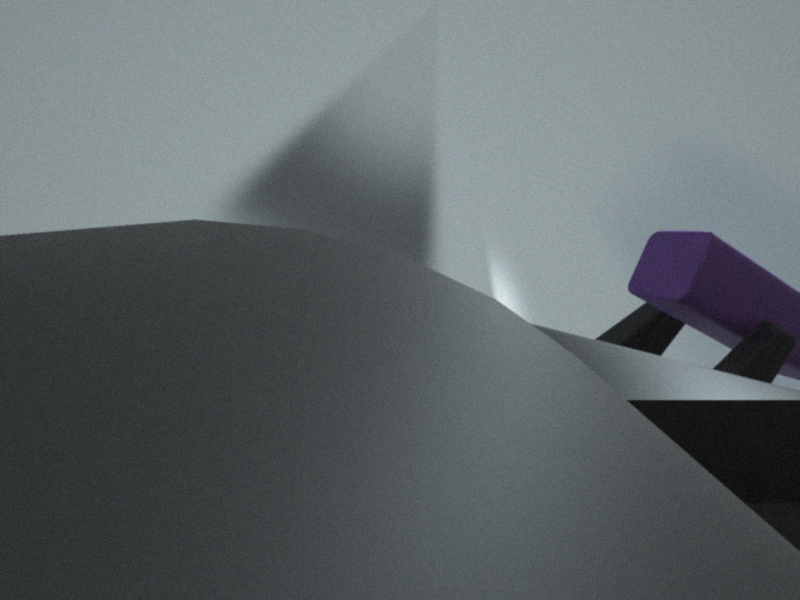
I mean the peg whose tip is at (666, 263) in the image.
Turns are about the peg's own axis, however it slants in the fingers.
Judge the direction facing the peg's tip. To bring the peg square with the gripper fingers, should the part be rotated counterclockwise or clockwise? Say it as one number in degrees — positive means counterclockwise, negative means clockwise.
-27
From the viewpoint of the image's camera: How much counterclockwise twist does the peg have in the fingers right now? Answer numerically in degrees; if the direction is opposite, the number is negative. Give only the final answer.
27
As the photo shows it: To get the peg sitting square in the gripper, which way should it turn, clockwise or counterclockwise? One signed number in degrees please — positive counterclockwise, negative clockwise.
-27
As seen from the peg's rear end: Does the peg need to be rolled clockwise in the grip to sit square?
no
